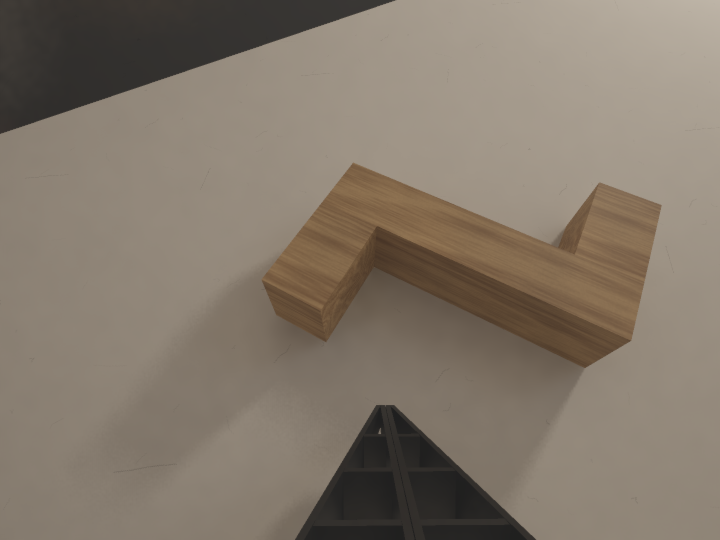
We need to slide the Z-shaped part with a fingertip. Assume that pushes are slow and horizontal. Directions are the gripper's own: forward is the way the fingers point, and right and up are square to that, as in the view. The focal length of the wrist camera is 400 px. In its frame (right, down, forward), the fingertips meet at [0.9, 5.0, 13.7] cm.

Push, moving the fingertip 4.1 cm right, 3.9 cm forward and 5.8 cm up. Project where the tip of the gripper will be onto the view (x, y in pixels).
[472, 245]

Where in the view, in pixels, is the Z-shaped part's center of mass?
[464, 261]

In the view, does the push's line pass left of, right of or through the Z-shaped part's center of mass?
Through it

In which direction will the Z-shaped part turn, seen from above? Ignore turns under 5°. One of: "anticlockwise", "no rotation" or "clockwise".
no rotation

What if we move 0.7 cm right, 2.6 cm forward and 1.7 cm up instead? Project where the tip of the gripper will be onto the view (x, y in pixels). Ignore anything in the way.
[397, 346]

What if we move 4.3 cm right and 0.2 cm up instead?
[510, 409]
